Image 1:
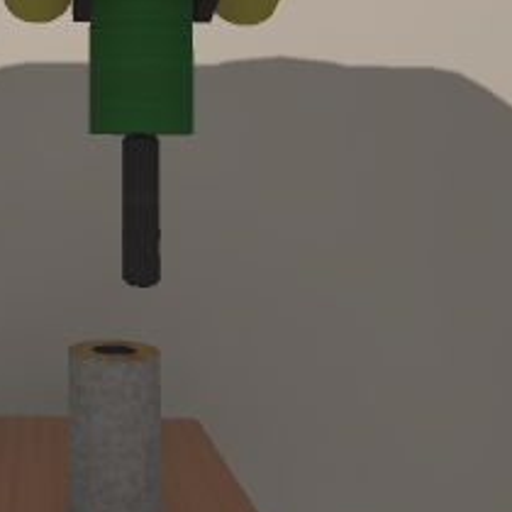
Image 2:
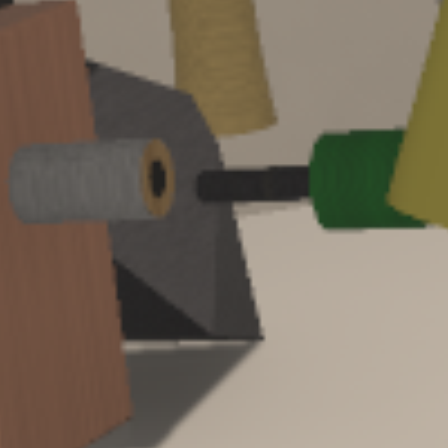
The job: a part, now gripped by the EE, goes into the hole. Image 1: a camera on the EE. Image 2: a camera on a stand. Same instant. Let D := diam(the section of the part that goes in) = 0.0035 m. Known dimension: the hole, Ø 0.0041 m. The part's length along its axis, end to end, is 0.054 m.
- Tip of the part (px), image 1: (141, 285)
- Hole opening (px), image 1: (114, 350)
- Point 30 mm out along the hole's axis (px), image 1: (114, 25)
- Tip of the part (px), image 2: (199, 187)
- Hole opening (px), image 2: (157, 178)
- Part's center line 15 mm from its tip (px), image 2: (337, 181)
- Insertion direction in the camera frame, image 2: [-0.84, 0.03, 0.54]
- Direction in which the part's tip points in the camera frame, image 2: [-0.84, 0.03, 0.54]
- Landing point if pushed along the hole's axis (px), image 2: (147, 189)
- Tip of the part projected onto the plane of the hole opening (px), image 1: (141, 349)
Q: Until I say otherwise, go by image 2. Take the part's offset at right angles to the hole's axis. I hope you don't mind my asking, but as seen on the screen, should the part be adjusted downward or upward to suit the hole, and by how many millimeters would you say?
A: Upward, 1.1 mm
